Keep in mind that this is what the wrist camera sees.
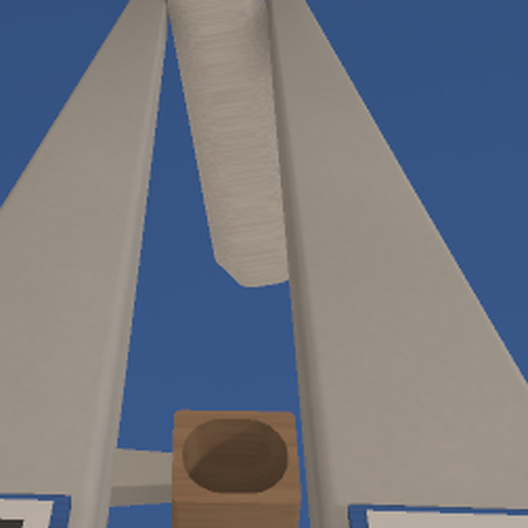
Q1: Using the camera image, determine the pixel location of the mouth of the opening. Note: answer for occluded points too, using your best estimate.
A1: (235, 454)
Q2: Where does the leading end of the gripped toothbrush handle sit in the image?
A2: (266, 277)
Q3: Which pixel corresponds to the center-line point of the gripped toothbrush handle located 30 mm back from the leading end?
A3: (228, 72)
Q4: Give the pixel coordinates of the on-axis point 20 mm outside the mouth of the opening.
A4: (238, 371)
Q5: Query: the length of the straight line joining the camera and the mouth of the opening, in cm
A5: 18.7 cm
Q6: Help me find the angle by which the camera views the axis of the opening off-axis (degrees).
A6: 35.1°
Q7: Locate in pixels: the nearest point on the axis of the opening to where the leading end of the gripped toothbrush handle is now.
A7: (242, 280)
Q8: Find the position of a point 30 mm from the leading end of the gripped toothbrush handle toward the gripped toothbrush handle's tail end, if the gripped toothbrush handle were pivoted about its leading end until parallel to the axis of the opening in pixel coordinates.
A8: (275, 108)
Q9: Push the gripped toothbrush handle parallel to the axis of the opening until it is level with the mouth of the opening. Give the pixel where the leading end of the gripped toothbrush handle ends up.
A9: (256, 451)
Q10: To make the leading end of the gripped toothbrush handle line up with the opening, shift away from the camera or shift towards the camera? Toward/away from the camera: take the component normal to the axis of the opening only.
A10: towards
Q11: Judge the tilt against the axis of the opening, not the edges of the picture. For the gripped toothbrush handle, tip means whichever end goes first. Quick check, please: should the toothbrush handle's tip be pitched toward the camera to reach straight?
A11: No
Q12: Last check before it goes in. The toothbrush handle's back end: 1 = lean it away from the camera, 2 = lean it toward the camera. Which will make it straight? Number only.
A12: 2
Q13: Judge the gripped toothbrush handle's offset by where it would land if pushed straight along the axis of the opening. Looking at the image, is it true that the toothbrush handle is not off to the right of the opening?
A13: No
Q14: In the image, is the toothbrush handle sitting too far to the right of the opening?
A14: Yes
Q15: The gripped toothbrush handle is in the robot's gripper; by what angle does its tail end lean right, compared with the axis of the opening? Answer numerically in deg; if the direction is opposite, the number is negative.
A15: -12.7
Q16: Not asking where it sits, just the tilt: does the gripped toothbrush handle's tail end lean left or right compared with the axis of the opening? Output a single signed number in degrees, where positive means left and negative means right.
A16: +12.7
